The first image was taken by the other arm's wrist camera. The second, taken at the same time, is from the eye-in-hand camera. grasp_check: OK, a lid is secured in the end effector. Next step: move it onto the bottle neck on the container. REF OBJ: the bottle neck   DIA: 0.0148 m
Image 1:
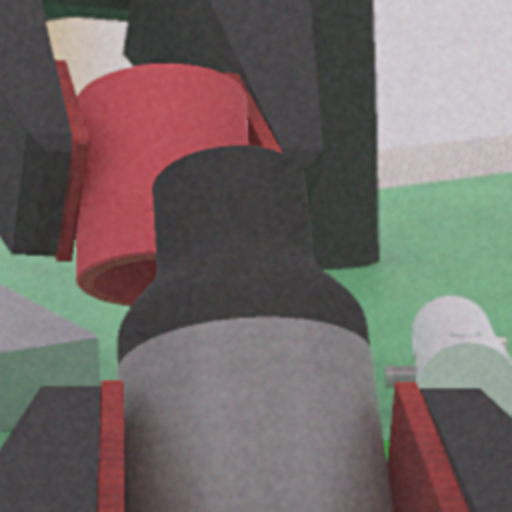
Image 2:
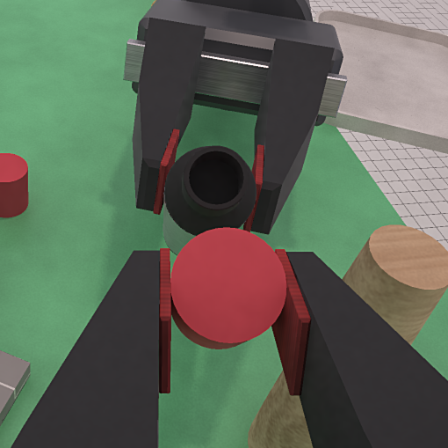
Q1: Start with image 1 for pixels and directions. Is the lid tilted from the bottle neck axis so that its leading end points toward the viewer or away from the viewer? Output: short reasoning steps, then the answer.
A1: Leading end at (165, 282)
20 mm back along its center line: (161, 124)
If it were straight, that would be at (156, 133)
The difference has a component of 10.0 px toward the viewer
At about 4.34 px/mm, that's 10.0 / 4.34 = 2.3 mm
Its back end leans asin(2.3 / 20) = 7° that way, so its leading end points away from the viewer
So: away
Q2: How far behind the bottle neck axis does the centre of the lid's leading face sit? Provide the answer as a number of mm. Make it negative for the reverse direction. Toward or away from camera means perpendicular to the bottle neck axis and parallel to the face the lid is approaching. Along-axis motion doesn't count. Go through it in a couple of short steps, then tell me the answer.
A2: Image 1: leading end at (165, 282), bottle neck at (228, 182)
Image 2: leading end at (217, 300), bottle neck at (216, 177)
Let g be the gap along the axis, d the offset away from image 1's camera, and s the offset to the right in image 1
s ≈ -7.3 mm
In image 1 it looks -10.8 mm out along the axis: 0.88 g - 0.48 d - 0.02 s = -10.8
In image 2 it looks -23.8 mm out along the axis: 0.22 g - 0.97 d - 0.13 s = -23.8
Solving: g = 1.7 mm, d = 25.9 mm
So: 25.9
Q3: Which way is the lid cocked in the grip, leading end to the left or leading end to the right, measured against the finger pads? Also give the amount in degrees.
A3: 0°
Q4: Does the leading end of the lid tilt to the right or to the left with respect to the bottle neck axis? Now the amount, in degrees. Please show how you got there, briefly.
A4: Leading end at (165, 282)
20 mm back along its center line: (161, 124)
If it were straight, that would be at (156, 133)
The difference has a component of 6.1 px to the right
At about 8.31 px/mm, that's 6.1 / 8.31 = 0.7 mm
Its back end leans asin(0.7 / 20) = 2° that way, so its leading end points to the left
So: left, 2°
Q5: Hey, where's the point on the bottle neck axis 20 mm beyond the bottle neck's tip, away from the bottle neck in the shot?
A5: (213, 14)
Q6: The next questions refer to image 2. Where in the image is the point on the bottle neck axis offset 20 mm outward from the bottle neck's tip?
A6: (225, 156)
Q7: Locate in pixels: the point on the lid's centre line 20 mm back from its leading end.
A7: (226, 286)
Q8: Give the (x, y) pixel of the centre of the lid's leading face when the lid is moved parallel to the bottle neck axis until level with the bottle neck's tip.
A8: (216, 300)
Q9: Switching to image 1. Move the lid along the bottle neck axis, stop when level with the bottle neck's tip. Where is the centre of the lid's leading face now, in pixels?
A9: (166, 298)
